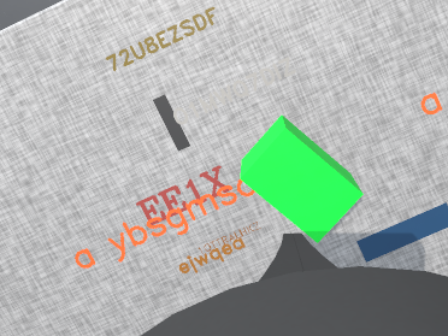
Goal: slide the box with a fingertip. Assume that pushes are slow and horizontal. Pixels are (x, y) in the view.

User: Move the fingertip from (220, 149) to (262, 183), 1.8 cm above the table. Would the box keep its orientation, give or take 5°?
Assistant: No
